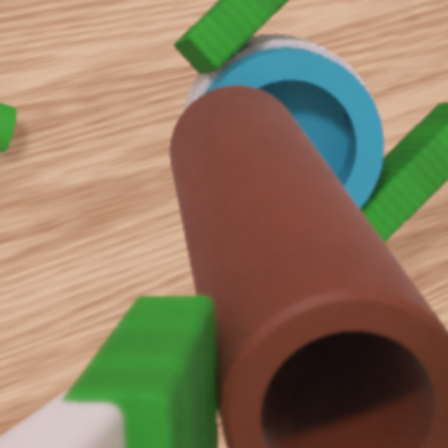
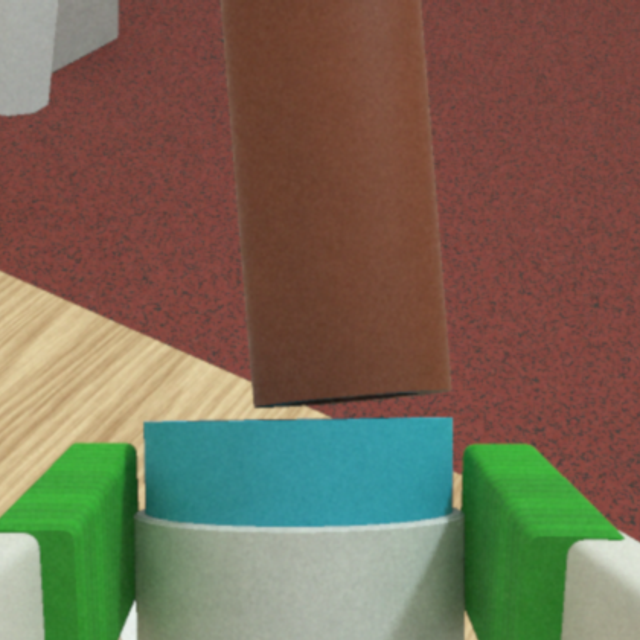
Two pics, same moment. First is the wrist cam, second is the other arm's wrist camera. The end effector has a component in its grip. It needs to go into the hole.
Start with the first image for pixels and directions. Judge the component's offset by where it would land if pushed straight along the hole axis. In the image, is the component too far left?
Yes
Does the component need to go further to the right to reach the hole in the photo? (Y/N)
Y
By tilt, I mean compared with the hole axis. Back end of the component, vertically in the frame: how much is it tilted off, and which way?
4°, down
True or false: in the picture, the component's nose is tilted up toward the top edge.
True
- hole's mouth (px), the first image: [289, 148]
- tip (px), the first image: [235, 151]
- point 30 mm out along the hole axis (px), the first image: [305, 171]
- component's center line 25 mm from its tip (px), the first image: [247, 179]
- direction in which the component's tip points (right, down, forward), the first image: [-0.08, -0.36, 0.93]
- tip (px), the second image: [351, 399]
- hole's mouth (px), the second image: [295, 419]
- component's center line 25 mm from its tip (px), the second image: [337, 232]
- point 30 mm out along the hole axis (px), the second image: [293, 205]
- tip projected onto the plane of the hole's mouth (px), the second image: [351, 418]
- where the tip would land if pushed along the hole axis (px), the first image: [234, 149]
